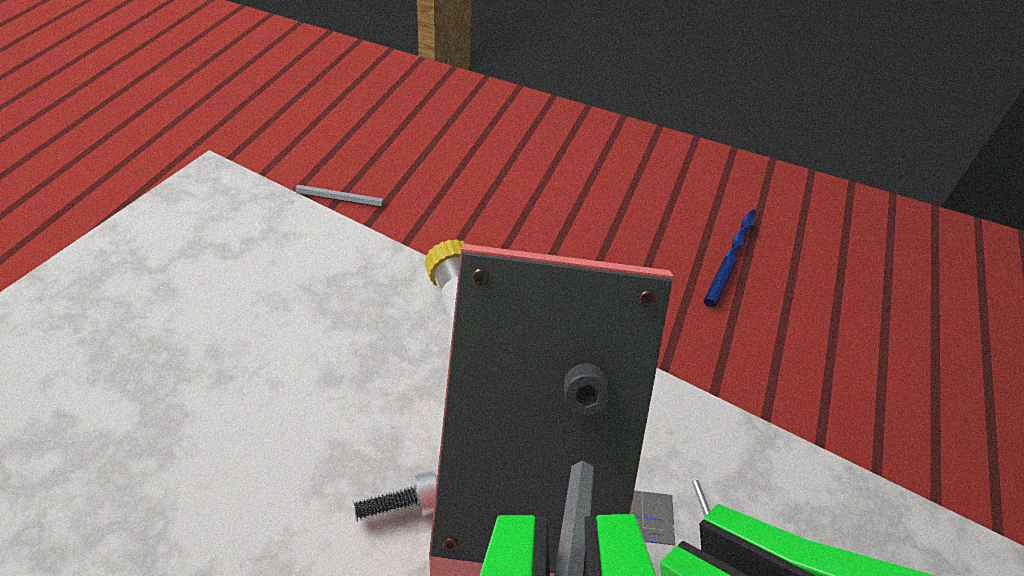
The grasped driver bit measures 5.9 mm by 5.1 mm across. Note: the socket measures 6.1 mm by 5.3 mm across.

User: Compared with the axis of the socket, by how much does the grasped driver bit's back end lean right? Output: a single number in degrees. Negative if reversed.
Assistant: -6
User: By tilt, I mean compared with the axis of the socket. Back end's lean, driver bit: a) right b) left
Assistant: b
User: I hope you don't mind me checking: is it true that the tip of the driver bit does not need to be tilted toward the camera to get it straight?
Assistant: No
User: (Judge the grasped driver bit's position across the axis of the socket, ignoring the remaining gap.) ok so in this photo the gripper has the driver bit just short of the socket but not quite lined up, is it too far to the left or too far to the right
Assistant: too far to the left
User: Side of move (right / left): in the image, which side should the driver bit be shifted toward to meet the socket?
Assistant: Right
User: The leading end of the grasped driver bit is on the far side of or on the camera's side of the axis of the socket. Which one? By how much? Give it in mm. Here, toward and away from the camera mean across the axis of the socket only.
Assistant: far side, 11.6 mm
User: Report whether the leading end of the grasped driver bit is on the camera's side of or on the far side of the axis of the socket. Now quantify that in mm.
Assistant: far side, 11.6 mm
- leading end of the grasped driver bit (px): [582, 471]
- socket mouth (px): [587, 396]
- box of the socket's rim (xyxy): [576, 385, 598, 406]
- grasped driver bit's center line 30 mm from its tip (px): [573, 545]
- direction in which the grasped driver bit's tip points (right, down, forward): [0.16, -0.23, 0.96]
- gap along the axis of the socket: 16.6 mm
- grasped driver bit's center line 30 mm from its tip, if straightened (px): [589, 548]
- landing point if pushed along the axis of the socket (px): [579, 438]
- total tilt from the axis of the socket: 6°
